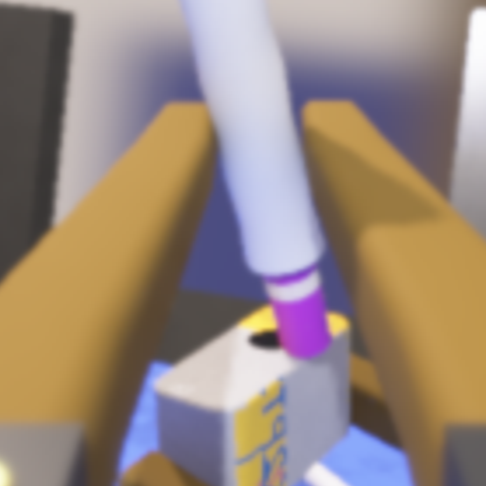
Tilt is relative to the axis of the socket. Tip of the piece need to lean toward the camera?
Yes

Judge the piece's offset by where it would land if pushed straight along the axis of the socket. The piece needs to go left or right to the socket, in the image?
Left

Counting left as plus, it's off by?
-6 mm

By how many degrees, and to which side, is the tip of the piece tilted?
10° to the right

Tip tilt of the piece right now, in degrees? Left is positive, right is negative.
-10°

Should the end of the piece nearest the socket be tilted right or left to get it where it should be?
left

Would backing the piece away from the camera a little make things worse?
No
